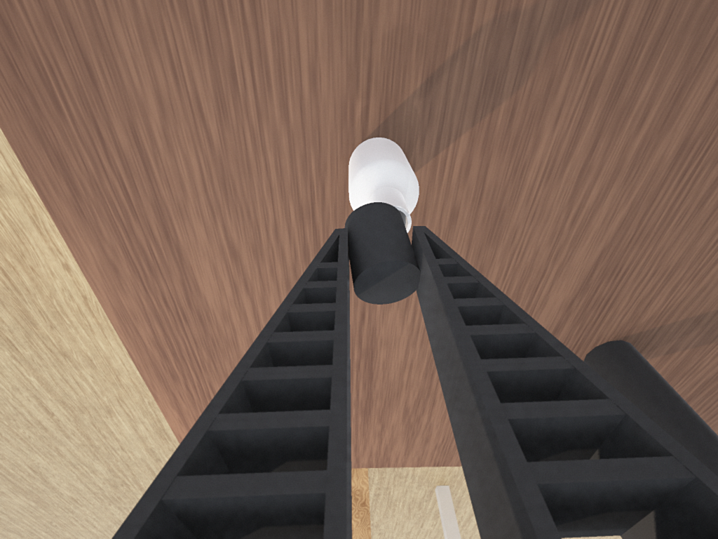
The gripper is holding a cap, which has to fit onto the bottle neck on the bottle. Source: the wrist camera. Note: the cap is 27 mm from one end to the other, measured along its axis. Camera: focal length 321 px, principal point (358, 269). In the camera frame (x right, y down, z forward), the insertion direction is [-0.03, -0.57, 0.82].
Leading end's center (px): (373, 225)
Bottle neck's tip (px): (391, 224)
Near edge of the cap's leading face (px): (368, 202)
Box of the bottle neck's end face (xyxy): [371, 205, 411, 241]
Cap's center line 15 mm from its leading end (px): (380, 255)
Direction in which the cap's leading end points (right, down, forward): [-0.13, -0.75, 0.65]
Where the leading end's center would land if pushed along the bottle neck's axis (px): (372, 219)
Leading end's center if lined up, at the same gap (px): (393, 230)

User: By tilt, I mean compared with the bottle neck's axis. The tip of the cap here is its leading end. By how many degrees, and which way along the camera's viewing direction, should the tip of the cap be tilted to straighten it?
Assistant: 15° away from the camera

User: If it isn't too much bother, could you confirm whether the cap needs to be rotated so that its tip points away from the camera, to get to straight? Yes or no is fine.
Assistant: Yes

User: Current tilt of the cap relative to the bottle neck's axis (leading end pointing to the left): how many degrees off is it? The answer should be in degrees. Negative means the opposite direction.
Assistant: 3

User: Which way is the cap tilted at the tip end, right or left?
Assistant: Left

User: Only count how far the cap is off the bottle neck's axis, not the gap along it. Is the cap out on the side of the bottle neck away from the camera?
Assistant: No

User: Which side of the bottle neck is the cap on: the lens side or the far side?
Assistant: the lens side
